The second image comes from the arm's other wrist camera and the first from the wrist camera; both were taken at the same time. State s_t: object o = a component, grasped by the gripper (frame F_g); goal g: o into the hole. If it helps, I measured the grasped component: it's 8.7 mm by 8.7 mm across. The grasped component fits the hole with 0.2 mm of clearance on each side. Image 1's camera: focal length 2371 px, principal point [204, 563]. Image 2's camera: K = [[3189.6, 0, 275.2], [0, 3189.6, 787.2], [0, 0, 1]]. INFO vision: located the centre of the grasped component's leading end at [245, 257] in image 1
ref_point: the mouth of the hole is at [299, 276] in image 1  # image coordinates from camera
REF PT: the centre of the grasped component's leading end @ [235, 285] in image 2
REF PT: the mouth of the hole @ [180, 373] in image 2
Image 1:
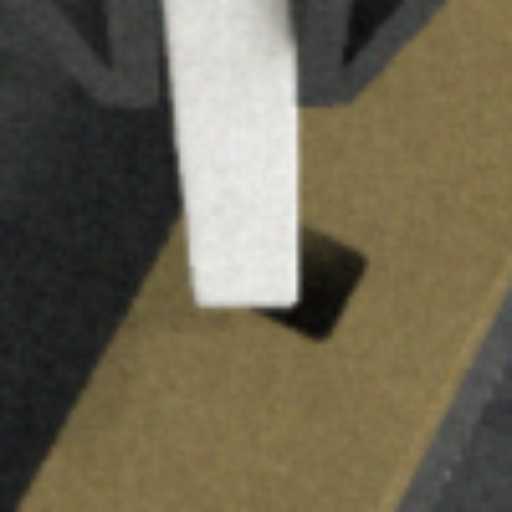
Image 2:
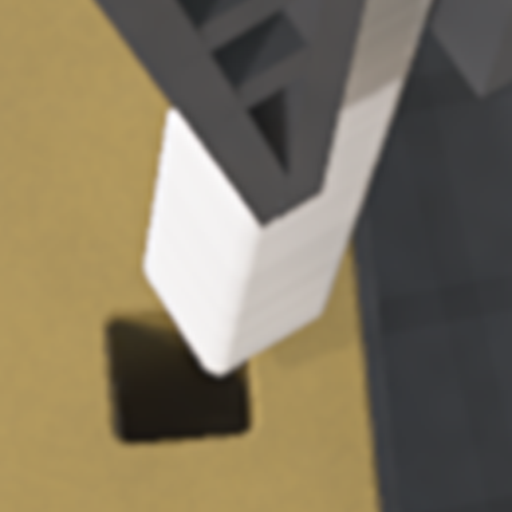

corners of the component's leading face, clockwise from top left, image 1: [194, 211], [296, 210], [297, 304], [193, 305]
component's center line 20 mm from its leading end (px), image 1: [239, 144]
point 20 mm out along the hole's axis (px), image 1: [309, 193]
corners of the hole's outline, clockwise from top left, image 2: [105, 313], [244, 301], [256, 433], [116, 446]
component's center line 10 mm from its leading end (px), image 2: [248, 234]
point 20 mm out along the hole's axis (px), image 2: [170, 258]
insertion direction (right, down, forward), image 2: [0.00, 0.21, 0.98]
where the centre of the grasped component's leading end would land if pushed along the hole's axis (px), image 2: [237, 325]
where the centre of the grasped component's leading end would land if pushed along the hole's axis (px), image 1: [244, 285]
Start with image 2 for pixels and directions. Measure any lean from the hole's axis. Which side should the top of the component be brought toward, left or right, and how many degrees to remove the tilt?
Left, 5°
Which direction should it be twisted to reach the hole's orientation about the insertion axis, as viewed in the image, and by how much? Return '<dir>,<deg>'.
clockwise,28
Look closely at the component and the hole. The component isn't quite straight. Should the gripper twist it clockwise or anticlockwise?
clockwise
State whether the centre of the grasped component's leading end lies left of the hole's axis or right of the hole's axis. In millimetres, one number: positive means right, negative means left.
3.9
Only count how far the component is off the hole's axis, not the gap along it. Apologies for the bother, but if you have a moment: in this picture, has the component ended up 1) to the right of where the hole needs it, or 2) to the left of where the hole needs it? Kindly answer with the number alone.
1
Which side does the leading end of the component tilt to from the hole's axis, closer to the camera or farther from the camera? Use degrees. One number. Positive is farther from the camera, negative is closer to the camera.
4
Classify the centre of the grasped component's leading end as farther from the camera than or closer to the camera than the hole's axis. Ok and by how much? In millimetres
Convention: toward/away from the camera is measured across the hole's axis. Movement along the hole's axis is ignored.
3.1 mm farther
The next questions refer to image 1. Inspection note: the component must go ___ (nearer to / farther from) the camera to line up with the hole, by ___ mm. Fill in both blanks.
Farther from, 1.2 mm
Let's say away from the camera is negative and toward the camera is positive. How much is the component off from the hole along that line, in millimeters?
+1.2 mm
